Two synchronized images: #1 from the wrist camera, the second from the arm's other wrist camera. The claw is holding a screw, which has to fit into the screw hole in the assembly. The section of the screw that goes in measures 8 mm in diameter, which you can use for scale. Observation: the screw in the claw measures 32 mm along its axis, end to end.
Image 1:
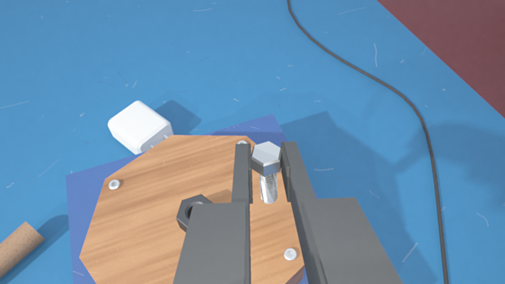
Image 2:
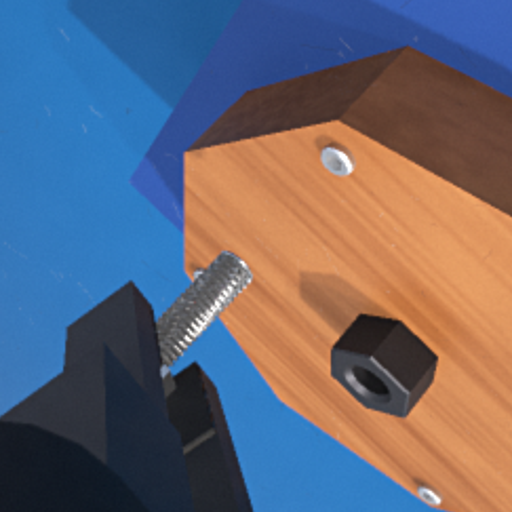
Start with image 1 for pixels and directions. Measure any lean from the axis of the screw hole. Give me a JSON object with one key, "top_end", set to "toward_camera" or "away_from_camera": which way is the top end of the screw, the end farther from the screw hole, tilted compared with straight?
{"top_end": "away_from_camera"}
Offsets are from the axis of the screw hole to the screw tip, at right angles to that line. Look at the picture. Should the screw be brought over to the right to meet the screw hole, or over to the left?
left
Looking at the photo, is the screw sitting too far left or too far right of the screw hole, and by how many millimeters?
Too far right, 35.8 mm
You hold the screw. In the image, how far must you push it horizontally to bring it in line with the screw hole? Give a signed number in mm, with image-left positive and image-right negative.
+35.8 mm
